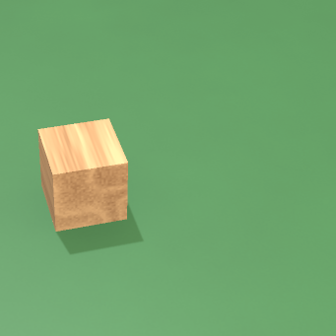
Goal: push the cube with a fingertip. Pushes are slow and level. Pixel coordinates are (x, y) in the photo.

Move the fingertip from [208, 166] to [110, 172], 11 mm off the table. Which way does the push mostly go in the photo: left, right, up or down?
left

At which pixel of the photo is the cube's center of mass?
[82, 174]

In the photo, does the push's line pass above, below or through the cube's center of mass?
Through it

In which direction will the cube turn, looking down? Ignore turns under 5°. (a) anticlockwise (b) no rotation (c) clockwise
b
